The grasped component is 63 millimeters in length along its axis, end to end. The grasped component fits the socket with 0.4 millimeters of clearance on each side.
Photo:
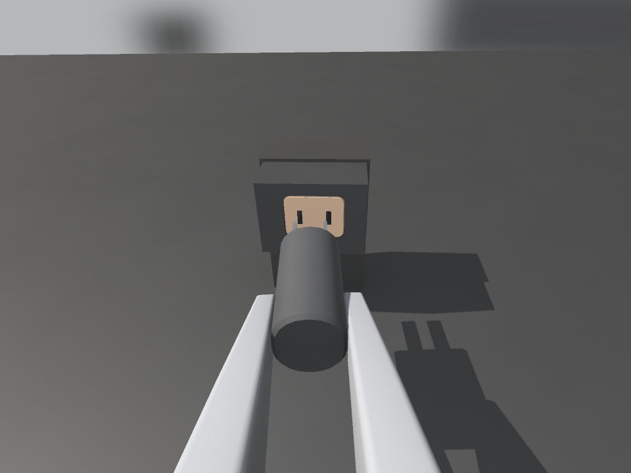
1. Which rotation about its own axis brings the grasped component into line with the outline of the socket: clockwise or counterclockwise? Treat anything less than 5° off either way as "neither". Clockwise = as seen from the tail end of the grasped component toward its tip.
neither
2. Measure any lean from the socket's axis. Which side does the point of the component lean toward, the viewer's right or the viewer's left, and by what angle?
The viewer's left, 5°
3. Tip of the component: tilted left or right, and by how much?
Left by 5°
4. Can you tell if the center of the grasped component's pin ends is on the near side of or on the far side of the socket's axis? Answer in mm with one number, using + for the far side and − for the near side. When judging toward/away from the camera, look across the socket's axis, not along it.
0
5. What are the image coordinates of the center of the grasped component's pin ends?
(310, 227)
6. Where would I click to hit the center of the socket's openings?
(314, 217)
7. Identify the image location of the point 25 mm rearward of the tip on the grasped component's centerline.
(309, 264)
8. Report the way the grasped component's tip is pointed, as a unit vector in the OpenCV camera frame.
[-0.01, -0.57, 0.82]
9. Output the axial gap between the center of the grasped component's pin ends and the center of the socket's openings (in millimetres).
7
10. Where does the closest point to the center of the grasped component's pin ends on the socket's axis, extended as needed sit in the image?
(312, 227)
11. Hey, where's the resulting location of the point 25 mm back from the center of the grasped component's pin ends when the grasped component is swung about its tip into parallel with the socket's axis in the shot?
(304, 264)
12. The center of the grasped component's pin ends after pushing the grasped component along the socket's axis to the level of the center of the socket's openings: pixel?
(311, 217)
